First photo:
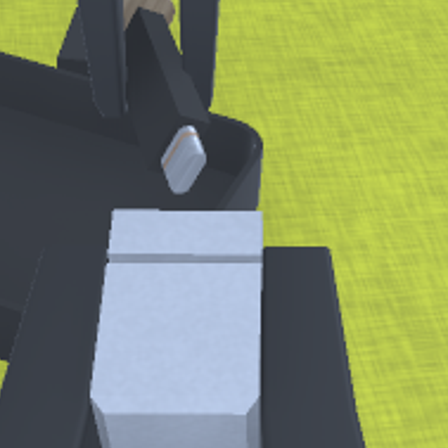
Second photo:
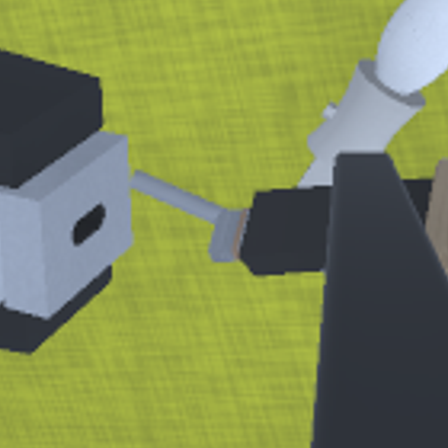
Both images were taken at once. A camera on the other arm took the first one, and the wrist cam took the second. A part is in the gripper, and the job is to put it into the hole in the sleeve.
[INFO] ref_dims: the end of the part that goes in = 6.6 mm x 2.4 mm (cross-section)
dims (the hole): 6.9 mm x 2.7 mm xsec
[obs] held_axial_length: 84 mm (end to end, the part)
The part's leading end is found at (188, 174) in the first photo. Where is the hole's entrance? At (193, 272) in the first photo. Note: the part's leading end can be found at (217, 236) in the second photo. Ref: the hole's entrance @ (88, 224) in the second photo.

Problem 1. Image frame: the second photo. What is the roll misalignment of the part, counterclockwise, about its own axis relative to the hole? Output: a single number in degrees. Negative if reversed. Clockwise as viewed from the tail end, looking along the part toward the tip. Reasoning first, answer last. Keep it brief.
Across its tip, its midline runs from (211, 260) to (224, 213)
Matched to the hole, that would run from (205, 249) to (230, 224)
So it's rolled about 31° counterclockwise
=> 31
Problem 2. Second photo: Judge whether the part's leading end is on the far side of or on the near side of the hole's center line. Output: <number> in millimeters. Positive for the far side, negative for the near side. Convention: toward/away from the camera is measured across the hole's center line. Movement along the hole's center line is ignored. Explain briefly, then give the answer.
The second photo: tip at (217, 236), hole at (88, 224)
The first photo: tip at (188, 174), hole at (193, 272)
Let g be the gap along the axis, d the offset away from the second photo's camera, and s the offset downward in the second photo
s ≈ -2.0 mm
In the second photo it looks 14.6 mm out along the axis: 0.87 g + 0.49 d = 14.6
In the first photo it looks 11.5 mm out along the axis: 0.76 g - 0.51 d + 0.4 s = 11.5
Solving: g = 16.5 mm, d = 0.5 mm
=> 0.5
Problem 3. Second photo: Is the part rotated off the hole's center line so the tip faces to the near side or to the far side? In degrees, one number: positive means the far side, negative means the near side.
9
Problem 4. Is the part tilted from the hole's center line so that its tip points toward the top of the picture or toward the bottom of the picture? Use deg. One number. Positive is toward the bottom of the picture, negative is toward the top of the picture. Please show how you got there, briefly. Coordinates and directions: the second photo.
Tip at (217, 236)
20 mm back along its center line: (376, 223)
If it were straight, that would be at (381, 274)
The difference has a component of 47.6 px toward the top of the picture
At about 9.25 px/mm, that's 47.6 / 9.25 = 5.1 mm
Its tail end leans asin(5.1 / 20) = 15° that way, so its tip points toward the bottom of the picture
=> 15
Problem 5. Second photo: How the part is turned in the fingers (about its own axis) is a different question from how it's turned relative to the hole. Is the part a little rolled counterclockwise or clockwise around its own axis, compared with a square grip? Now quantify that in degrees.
Counterclockwise, 31°
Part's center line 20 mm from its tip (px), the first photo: (150, 70)
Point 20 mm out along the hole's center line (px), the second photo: (240, 260)
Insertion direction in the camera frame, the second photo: [-0.90, -0.17, 0.39]
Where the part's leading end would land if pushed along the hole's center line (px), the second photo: (94, 208)
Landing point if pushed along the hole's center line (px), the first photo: (180, 281)
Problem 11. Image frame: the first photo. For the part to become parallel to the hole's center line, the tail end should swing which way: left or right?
Right
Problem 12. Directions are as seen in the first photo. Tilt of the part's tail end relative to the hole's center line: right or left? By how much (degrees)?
Left, 17°
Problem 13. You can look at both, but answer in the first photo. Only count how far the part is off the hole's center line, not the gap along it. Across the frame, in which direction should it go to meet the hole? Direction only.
right
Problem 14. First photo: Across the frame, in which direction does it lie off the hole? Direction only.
left
